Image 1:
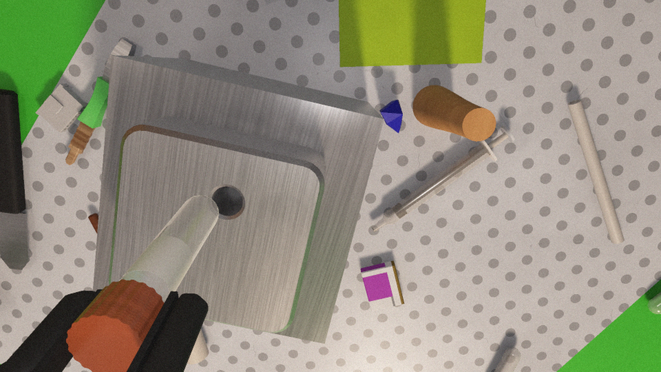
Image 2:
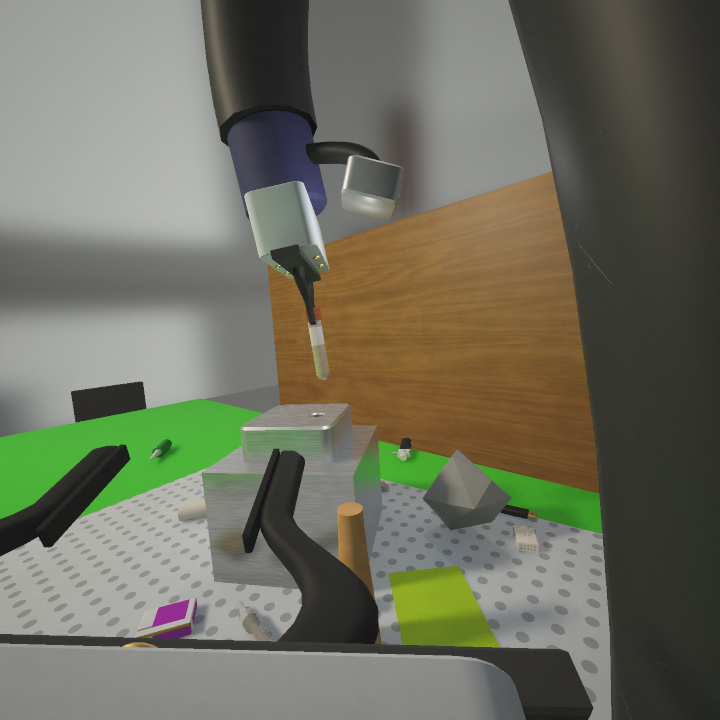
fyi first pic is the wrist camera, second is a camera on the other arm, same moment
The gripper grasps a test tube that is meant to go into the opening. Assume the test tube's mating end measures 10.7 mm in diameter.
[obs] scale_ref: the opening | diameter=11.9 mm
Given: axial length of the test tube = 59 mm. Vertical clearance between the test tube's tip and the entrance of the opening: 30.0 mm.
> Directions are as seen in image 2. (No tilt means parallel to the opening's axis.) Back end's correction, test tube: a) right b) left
a

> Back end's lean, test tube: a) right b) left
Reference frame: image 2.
b

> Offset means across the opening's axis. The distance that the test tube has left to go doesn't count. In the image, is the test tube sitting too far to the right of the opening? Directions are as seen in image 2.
Yes

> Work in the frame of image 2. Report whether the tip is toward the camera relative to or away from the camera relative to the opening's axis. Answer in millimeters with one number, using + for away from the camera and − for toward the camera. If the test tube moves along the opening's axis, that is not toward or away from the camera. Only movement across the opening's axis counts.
-2
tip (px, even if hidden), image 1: (205, 206)
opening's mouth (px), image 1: (226, 202)
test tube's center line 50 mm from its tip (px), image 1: (130, 311)
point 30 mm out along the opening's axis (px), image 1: (202, 232)
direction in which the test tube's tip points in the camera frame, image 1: [0.01, -0.36, 0.93]
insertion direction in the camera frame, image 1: [0.01, -0.28, 0.96]
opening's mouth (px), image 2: (316, 414)
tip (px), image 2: (324, 379)
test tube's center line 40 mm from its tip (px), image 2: (316, 331)
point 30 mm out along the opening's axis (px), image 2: (313, 379)
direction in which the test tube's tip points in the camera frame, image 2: [0.16, 0.98, 0.10]
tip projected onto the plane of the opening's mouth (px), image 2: (326, 414)
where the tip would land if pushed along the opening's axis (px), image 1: (229, 180)
